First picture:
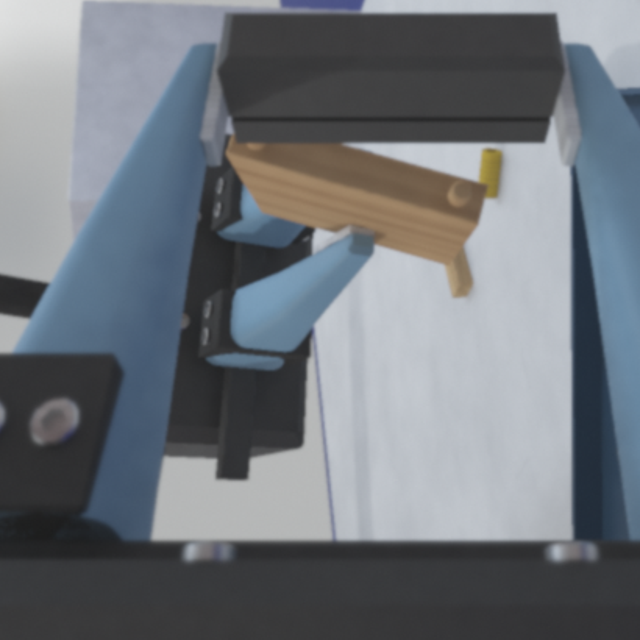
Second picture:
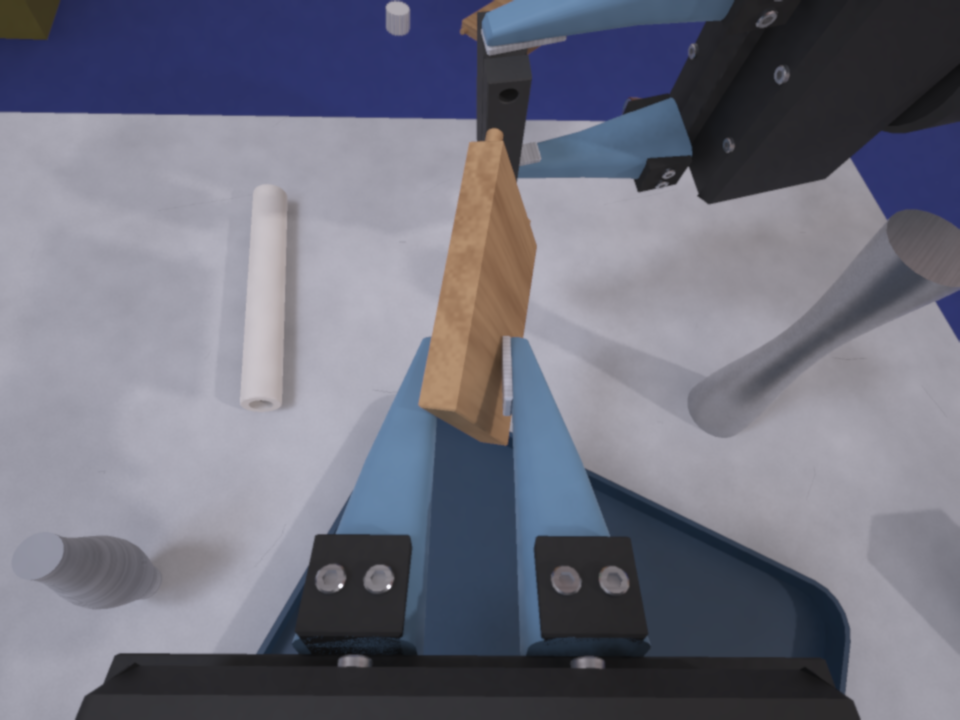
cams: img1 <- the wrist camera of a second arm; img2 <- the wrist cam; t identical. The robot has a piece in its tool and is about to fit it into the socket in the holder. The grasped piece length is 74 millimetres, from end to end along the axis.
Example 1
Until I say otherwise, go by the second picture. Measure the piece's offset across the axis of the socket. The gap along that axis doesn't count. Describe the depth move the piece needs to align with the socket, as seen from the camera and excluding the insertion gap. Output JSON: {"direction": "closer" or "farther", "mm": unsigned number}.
{"direction": "farther", "mm": 7}

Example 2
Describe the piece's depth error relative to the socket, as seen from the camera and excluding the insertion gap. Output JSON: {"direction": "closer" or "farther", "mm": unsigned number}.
{"direction": "closer", "mm": 7}

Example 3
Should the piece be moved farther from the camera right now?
Yes

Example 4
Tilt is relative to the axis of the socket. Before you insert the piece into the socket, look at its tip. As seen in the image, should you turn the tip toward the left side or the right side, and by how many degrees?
The left side, 16 degrees

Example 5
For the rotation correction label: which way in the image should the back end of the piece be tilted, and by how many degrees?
Right, 16°

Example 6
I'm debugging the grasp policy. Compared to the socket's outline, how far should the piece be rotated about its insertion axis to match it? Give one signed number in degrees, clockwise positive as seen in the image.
15°

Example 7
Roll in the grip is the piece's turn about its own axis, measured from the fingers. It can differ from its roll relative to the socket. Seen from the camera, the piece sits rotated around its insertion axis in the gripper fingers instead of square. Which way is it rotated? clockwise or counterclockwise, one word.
counterclockwise

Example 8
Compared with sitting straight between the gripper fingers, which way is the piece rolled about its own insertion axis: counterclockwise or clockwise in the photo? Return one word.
counterclockwise

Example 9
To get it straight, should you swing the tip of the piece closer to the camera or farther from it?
closer

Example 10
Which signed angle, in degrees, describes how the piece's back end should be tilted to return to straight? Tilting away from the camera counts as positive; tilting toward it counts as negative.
+4°
